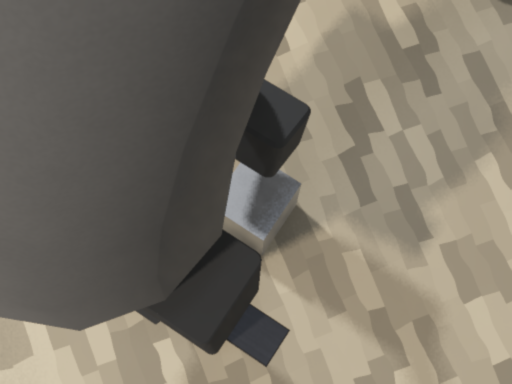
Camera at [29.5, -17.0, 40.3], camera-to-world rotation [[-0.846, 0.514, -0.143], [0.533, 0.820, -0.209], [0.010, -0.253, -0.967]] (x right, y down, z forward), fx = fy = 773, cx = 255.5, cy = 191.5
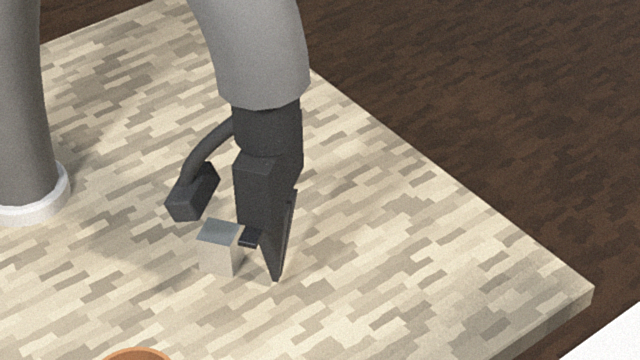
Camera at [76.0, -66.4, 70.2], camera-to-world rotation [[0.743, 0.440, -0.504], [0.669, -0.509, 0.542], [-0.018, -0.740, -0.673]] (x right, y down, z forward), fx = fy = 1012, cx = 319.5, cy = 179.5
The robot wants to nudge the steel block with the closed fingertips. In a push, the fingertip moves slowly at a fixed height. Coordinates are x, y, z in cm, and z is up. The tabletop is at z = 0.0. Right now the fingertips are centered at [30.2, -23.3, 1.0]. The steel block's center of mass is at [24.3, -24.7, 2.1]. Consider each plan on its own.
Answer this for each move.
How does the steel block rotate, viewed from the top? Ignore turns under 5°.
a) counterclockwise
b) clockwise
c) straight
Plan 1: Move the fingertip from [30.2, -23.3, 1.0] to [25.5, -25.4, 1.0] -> b
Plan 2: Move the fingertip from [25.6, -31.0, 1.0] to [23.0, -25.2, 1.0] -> b
